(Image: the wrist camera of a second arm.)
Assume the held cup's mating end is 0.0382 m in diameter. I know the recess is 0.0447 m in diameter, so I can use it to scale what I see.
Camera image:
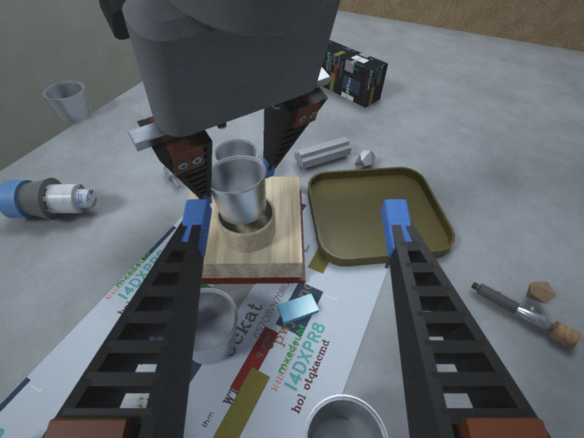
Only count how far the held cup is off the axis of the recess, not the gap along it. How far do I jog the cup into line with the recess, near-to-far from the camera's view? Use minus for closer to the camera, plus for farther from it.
-2.2 mm
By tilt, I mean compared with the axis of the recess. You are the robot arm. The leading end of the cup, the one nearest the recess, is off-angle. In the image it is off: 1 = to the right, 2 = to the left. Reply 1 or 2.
1
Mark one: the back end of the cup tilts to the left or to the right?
left
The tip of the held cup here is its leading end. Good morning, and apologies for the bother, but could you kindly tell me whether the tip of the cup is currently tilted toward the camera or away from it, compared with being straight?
Toward
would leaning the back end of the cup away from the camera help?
no
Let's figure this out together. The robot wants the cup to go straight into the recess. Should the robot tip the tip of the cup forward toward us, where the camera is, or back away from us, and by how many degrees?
Back away from us, 6 degrees.
